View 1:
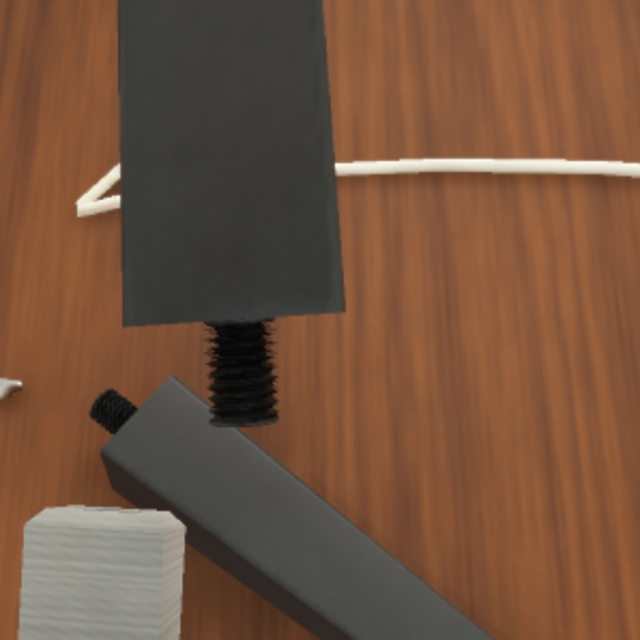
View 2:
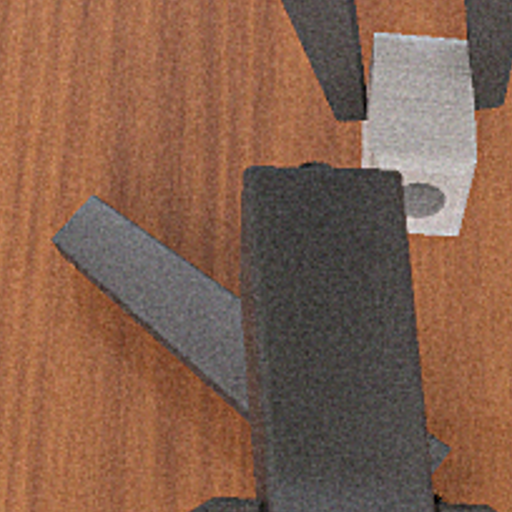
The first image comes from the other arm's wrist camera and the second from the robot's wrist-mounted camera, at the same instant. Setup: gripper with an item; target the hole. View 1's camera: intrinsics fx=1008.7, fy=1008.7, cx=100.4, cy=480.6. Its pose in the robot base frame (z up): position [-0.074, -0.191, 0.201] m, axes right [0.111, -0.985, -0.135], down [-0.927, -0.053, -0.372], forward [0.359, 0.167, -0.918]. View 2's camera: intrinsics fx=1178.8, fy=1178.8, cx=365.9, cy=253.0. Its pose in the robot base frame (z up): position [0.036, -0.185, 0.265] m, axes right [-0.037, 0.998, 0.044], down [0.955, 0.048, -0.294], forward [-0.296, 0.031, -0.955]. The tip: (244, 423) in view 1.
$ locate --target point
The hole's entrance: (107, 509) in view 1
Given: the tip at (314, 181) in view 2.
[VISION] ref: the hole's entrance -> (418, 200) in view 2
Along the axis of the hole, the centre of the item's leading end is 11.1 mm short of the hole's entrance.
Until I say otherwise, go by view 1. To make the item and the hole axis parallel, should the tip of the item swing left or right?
left
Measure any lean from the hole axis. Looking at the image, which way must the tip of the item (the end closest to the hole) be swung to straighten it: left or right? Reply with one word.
left
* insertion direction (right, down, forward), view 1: [-0.05, 1.00, 0.01]
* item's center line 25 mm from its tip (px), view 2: (323, 293)
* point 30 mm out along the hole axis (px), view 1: (119, 277)
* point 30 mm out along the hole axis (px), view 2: (420, 349)
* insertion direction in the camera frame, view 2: [0.02, -0.78, 0.63]
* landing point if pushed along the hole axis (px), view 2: (317, 128)
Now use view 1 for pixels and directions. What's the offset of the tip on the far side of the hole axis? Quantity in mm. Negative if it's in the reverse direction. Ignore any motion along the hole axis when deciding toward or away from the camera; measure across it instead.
-17.3
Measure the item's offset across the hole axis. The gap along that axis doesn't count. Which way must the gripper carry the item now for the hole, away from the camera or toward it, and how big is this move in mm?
Away from the camera, 17.3 mm.
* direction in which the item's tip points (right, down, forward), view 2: [-0.09, -0.65, 0.76]
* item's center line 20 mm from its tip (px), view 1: (235, 238)
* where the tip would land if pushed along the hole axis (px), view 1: (238, 522)
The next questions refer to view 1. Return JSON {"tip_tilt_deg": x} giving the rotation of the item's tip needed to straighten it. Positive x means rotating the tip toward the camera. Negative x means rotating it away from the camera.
{"tip_tilt_deg": 10}
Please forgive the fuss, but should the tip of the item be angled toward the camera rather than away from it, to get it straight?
Yes
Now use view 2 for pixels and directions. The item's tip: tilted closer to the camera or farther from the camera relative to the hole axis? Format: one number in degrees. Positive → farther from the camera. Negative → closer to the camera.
10
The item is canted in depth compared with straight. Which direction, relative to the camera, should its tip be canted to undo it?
Toward the camera
